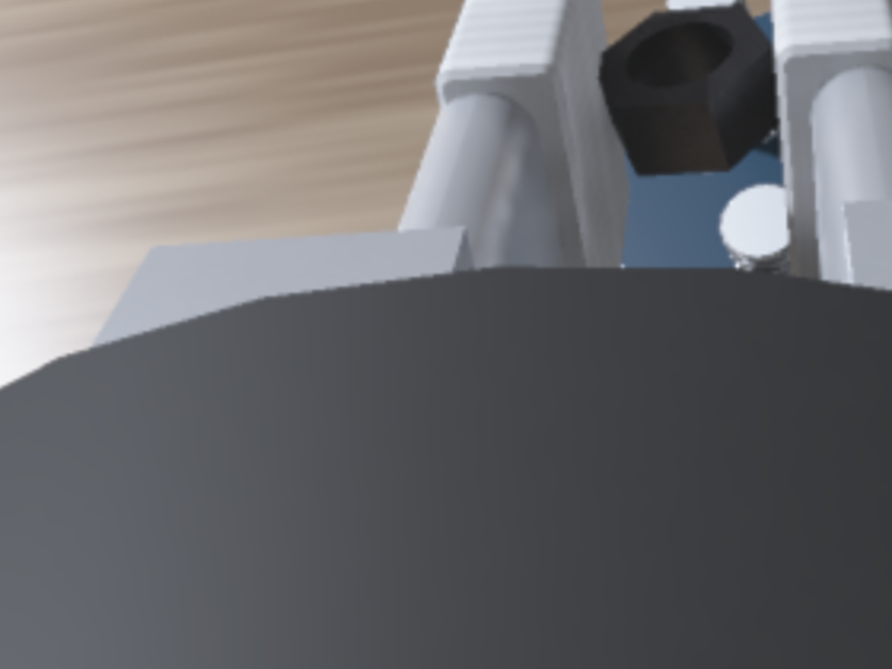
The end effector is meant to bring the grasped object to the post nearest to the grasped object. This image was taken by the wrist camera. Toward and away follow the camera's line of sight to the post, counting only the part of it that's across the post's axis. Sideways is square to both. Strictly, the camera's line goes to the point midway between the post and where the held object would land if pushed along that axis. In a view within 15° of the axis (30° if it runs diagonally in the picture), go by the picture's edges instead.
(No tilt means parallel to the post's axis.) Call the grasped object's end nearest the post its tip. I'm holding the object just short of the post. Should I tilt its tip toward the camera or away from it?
Away from the camera.
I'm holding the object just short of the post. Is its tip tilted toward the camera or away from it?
Toward the camera.
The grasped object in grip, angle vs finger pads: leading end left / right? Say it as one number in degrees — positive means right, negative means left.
+9
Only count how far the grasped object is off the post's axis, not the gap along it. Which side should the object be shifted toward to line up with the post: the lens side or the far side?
the far side
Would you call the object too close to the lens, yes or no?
Yes
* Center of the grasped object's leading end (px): (701, 123)
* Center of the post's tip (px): (761, 220)
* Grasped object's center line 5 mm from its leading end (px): (685, 72)
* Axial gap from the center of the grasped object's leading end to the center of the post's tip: 18.2 mm
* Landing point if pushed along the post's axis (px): (752, 233)
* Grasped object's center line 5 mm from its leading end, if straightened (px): (684, 88)
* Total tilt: 19 degrees
